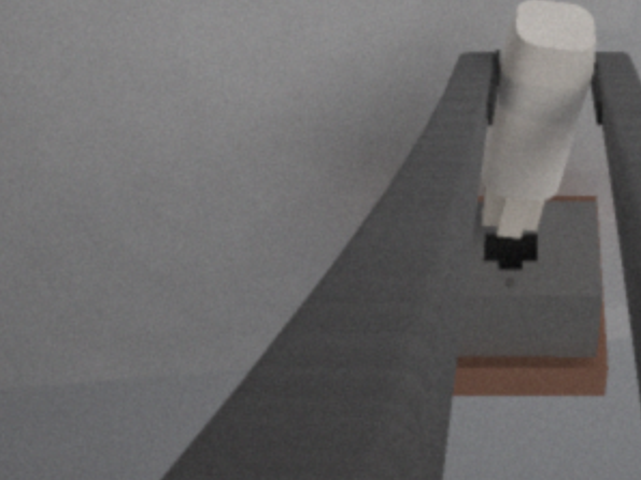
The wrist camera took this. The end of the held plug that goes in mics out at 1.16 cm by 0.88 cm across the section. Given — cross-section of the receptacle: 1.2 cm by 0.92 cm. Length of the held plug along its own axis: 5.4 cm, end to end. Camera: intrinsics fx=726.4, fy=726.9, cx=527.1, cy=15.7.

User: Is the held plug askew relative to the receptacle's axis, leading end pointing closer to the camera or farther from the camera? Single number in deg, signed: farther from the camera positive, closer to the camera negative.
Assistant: -3
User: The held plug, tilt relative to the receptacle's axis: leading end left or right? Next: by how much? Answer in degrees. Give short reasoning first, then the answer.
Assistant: Leading end at x=509, y=215
50 mm back along its center line: x=551, y=41
If it were straight, that would be at x=499, y=50
The difference has a component of 53.5 px right
At about 5.8 px/mm, that's 53.5 / 5.8 = 9.2 mm
Its back end leans asin(9.2 / 50) = 11° that way, so its leading end points left
Answer: left, 11 degrees
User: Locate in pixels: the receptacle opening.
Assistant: x=510, y=247
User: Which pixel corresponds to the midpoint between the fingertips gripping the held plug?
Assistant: x=544, y=60
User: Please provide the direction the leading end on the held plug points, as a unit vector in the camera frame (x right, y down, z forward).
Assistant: [-0.16, 0.77, 0.61]
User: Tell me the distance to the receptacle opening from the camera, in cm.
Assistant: 17.1 cm
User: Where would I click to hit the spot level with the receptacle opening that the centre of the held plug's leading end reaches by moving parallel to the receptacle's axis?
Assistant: x=511, y=240
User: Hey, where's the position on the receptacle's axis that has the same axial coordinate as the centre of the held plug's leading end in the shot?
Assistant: x=509, y=222
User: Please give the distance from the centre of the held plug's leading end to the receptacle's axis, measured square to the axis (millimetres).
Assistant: 1.6 mm
